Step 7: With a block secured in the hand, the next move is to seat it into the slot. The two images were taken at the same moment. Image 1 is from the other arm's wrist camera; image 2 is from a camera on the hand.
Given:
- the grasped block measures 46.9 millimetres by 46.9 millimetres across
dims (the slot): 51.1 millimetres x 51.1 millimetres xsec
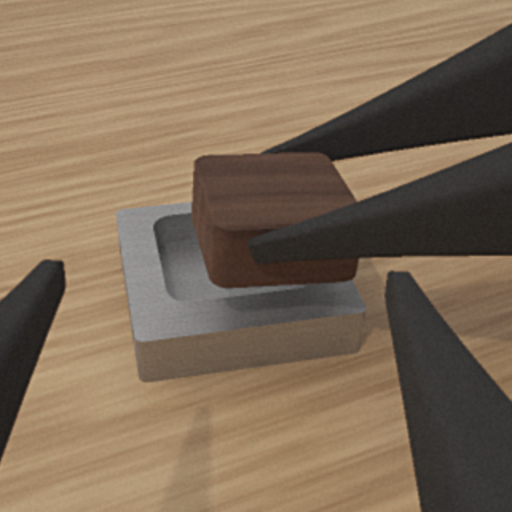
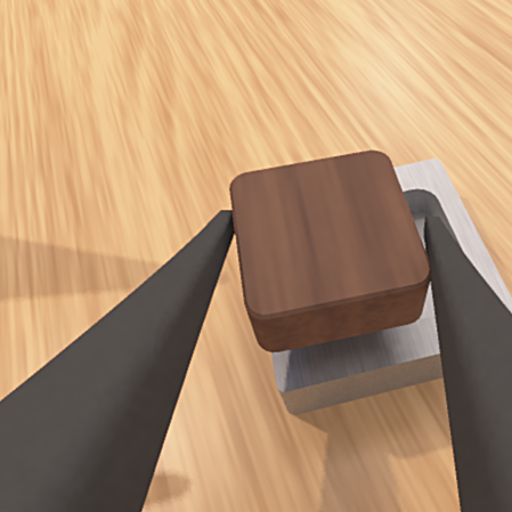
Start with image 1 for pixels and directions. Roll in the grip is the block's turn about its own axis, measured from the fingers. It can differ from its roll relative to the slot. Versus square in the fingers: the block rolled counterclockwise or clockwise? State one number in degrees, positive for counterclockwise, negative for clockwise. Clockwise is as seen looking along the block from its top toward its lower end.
15.3
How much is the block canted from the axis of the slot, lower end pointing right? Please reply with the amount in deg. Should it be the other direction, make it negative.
-3.7
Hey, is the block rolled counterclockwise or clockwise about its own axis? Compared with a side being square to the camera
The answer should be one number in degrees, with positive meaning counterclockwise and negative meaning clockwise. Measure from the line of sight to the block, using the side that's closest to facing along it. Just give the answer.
16.9
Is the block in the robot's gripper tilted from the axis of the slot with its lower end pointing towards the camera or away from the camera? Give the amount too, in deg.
towards, 4.1 deg
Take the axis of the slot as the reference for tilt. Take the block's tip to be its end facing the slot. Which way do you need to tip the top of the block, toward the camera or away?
toward
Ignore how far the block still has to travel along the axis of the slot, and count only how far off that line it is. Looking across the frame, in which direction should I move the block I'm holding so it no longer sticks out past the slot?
To the left.
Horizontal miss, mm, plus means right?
13.4 mm
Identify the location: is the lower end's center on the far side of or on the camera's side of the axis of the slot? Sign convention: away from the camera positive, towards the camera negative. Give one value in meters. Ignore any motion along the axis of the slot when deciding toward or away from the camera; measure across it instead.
-0.0169
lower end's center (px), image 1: (269, 245)
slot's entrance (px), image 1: (230, 249)
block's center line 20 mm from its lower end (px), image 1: (276, 191)
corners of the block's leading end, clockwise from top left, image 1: (191, 212), (316, 208), (357, 281), (214, 289)
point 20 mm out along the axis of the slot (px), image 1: (230, 202)
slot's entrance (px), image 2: (383, 255)
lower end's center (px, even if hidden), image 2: (326, 266)
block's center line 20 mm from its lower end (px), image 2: (324, 227)
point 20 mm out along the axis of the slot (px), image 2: (381, 217)
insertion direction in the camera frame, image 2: [0.10, 0.65, 0.76]
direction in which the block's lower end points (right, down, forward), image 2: [0.03, 0.60, 0.80]
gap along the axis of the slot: 0.0148 m
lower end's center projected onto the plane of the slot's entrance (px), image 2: (331, 292)
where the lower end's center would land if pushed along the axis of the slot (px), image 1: (268, 280)
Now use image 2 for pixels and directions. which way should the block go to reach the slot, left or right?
right
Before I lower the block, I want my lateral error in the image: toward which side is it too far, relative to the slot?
The left.
